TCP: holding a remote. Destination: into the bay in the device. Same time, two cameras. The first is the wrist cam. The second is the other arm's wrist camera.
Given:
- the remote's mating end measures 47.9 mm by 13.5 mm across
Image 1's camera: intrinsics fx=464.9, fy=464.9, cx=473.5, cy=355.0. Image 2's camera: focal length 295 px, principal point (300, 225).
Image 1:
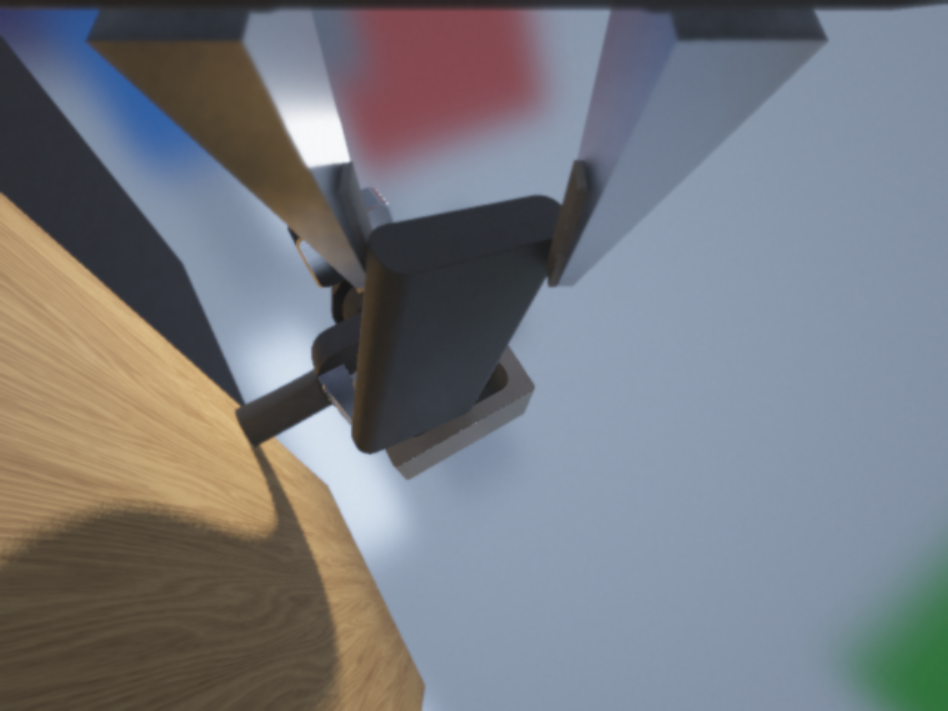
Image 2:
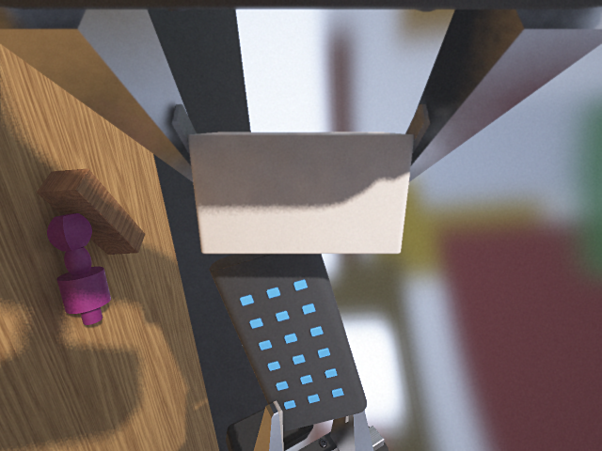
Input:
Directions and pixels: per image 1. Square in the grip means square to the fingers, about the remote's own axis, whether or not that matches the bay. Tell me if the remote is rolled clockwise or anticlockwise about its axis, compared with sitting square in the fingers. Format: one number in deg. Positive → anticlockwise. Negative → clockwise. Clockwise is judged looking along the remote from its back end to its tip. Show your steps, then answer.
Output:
Across its tip, its midline runs from (353, 442) to (469, 394)
Square in the fingers, that would run from (348, 411) to (477, 422)
So it's rolled about 29° anticlockwise
Final answer: 29

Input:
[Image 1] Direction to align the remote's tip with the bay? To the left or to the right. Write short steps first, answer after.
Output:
Tip at (415, 417), bay at (453, 397)
Gap along the axis ≈ 12.3 mm
Pushed straight in, it lands at (418, 425)
Its miss has a component of 40.4 px to the left
Scale that way ≈ 2.52 px/mm
Offset = 40.4 / 2.52 = 16.0 mm
Final answer: right

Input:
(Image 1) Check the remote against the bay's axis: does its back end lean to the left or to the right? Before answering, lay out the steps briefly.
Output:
Tip at (415, 417)
50 mm back along its center line: (441, 343)
If it were straight, that would be at (395, 368)
The difference has a component of 50.3 px to the right
At about 3.64 px/mm, that's 50.3 / 3.64 = 13.8 mm
Its back end leans asin(13.8 / 50) = 16° that way, so its tip points to the left
Final answer: right

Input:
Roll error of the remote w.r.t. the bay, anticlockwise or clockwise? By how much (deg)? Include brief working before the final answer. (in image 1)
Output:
Across its tip, its midline runs from (353, 442) to (469, 394)
Matched to the bay, that would run from (353, 443) to (468, 393)
So it's rolled about 1° clockwise
Final answer: clockwise, 1°

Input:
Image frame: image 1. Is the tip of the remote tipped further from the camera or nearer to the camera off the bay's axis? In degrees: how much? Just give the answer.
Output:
nearer, 6°

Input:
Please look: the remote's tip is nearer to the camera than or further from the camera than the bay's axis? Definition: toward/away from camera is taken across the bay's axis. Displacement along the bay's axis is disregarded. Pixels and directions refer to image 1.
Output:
nearer
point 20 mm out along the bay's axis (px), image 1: (451, 380)
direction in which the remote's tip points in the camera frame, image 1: [-0.25, 0.53, 0.81]
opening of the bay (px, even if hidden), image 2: (303, 226)
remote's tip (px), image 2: (262, 251)
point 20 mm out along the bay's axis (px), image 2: (303, 270)
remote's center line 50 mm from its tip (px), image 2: (296, 343)
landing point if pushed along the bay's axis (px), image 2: (260, 224)

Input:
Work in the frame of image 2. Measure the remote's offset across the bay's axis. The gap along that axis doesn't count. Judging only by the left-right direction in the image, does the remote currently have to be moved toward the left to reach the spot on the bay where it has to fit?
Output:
No

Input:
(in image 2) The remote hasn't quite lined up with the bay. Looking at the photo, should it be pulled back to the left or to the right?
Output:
It should be pulled back to the right.
